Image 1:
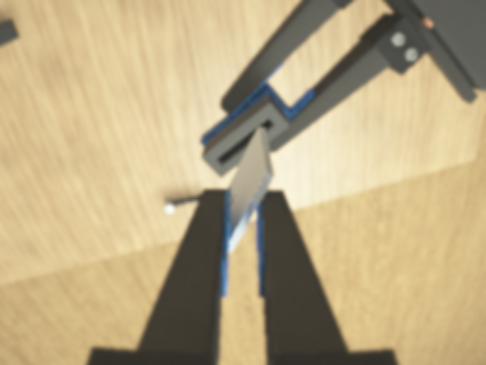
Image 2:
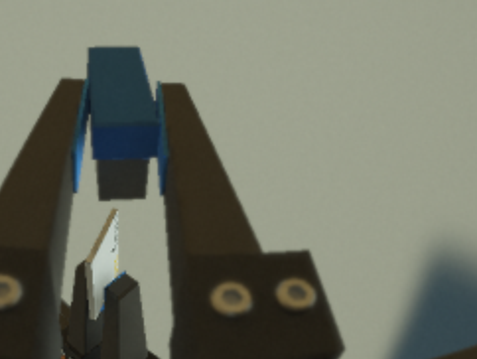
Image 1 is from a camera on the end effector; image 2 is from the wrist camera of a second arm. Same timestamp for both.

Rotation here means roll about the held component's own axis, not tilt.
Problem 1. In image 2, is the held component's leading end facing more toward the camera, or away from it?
toward
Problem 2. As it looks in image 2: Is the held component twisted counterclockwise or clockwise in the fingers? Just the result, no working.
counterclockwise
